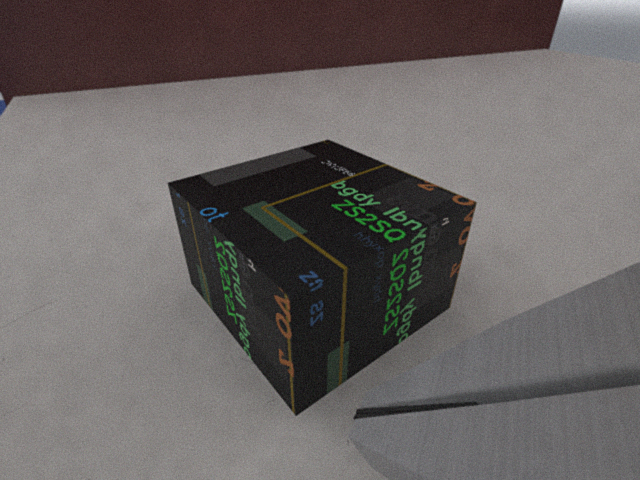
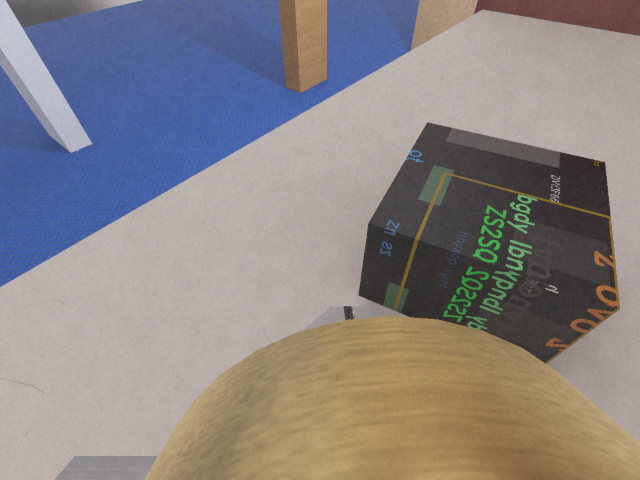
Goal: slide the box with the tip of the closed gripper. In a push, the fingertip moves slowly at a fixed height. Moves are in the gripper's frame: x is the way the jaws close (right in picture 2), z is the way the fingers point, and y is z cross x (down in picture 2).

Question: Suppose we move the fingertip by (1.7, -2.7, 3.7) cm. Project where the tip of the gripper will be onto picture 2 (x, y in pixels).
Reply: (375, 238)

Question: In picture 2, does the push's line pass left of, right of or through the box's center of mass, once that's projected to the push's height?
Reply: Left of it

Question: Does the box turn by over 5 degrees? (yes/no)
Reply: yes

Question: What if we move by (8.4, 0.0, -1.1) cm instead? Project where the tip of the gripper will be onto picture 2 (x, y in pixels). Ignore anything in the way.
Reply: (566, 330)

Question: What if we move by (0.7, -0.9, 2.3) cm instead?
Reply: (358, 280)

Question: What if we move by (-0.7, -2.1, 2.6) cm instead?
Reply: (330, 256)

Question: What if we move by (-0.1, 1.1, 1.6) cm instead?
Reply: (342, 325)

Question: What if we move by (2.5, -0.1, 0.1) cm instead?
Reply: (405, 314)
